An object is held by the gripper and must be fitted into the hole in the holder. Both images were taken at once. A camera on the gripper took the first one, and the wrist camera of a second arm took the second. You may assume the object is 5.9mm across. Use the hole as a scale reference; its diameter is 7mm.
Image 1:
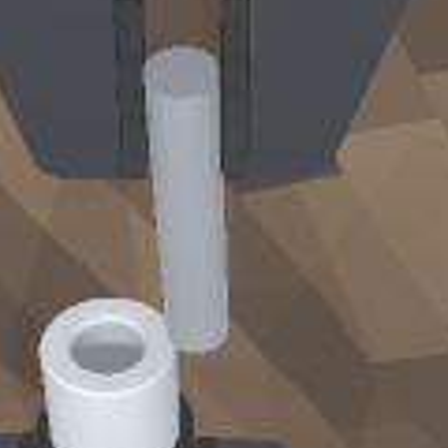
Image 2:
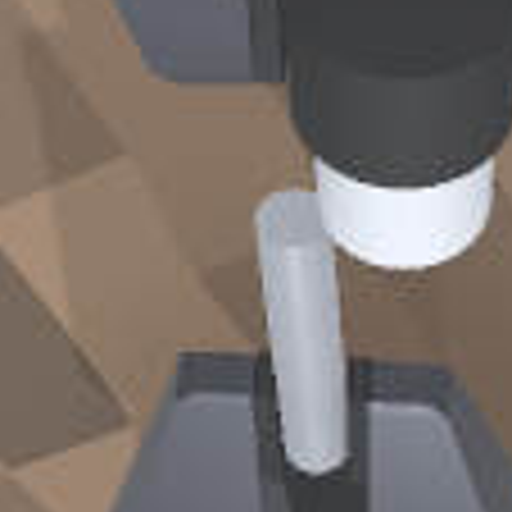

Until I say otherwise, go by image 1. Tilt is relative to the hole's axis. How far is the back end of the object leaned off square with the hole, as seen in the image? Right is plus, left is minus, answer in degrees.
-1.8°
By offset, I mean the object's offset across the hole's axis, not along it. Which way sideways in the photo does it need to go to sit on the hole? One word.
left
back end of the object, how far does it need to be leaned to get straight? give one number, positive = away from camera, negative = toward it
+5.0°
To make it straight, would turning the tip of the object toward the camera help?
Yes
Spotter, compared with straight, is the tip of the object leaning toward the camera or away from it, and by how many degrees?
Away from the camera, 5.0°
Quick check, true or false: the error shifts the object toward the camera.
True
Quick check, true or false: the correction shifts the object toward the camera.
False
